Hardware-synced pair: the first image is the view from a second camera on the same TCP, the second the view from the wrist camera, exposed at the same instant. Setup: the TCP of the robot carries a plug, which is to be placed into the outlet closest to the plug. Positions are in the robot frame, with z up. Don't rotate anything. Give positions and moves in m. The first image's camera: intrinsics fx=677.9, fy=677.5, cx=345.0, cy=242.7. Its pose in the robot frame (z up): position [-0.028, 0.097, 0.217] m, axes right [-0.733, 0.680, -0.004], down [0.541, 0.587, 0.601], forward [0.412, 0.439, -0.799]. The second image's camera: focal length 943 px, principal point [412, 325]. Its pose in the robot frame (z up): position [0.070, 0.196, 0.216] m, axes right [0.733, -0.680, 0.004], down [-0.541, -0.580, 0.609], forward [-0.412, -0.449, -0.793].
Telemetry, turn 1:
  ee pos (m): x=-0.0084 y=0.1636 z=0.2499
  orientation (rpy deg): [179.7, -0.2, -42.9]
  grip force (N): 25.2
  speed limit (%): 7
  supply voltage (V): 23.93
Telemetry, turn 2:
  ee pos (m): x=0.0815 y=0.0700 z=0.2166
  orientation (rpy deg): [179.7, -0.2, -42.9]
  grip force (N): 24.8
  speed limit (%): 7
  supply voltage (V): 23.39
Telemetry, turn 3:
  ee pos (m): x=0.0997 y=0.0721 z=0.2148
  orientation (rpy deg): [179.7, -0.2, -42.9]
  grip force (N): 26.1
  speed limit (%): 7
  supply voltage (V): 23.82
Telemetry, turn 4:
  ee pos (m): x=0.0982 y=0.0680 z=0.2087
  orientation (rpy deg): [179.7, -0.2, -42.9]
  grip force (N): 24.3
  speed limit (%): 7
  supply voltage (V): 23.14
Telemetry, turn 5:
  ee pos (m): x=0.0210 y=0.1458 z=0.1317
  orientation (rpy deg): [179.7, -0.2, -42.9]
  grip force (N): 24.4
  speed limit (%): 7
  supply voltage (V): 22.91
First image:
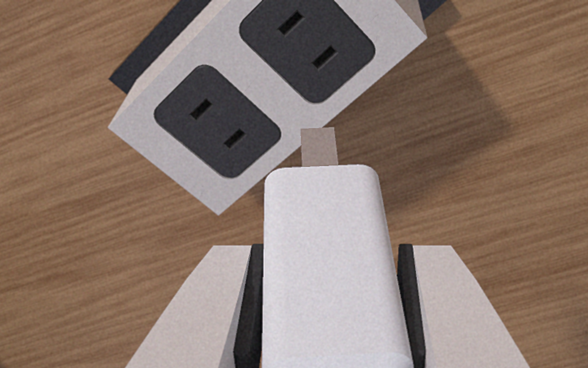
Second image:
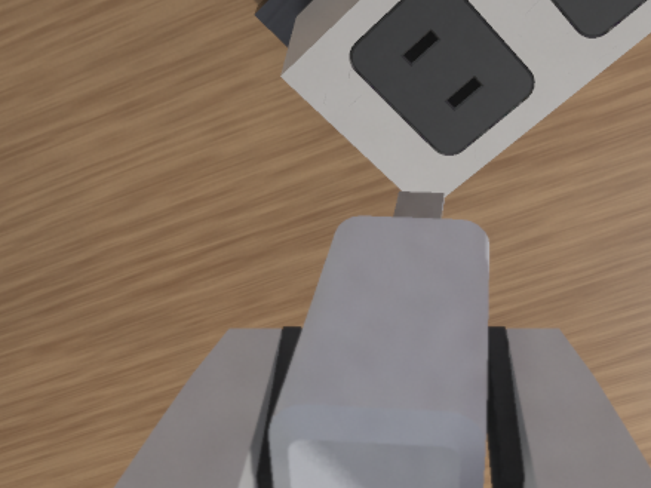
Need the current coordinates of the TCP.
x=0.0210 y=0.1458 z=0.1317
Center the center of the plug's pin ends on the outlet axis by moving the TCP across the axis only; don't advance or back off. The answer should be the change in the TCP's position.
x=0.0033 y=-0.0037 z=0.0000
